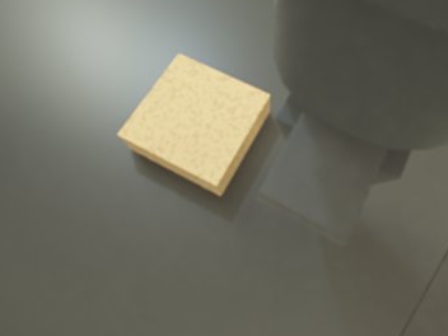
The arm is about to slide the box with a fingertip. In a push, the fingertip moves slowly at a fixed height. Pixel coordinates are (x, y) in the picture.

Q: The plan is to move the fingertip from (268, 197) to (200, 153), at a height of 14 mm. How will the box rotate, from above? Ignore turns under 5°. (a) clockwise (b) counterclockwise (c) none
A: a
